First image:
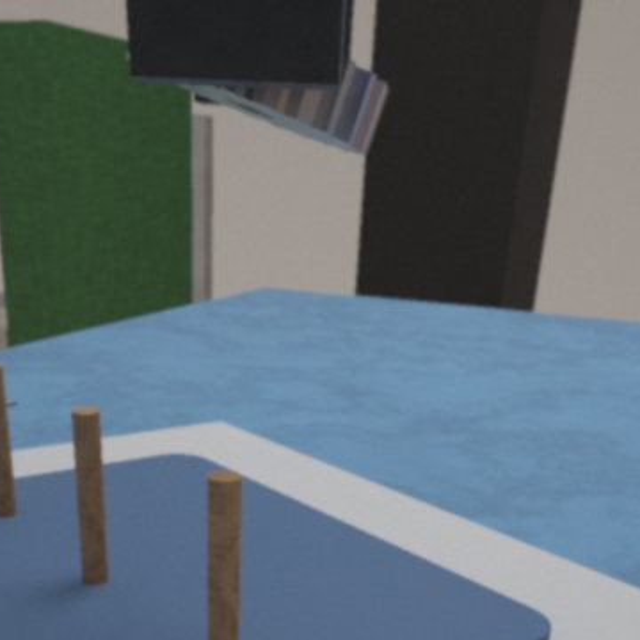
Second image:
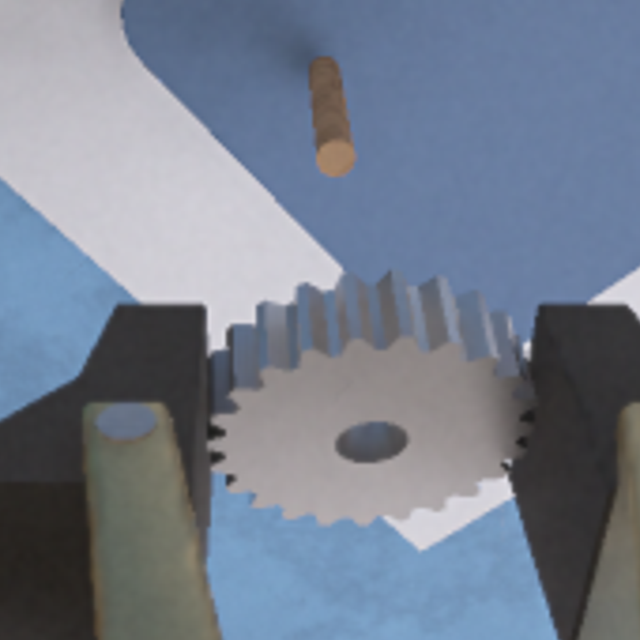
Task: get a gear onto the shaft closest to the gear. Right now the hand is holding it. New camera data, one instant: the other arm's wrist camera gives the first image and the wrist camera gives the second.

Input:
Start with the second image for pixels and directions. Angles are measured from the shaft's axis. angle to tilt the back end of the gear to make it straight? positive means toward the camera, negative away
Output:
+17.0°

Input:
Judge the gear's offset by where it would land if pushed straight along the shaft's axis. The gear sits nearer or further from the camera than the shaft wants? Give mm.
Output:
Further, 2.6 mm.

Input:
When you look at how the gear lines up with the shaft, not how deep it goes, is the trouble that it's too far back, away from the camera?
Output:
Yes
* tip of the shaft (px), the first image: [224, 476]
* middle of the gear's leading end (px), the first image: [248, 108]
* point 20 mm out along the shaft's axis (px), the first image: [226, 341]
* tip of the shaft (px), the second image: [336, 158]
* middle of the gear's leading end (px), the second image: [363, 379]
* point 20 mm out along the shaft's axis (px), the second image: [345, 225]
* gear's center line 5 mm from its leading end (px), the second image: [368, 419]
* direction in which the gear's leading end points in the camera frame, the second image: [-0.04, -0.79, 0.61]
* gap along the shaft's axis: 49.1 mm
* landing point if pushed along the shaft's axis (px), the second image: [336, 175]
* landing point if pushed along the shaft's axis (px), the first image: [241, 476]
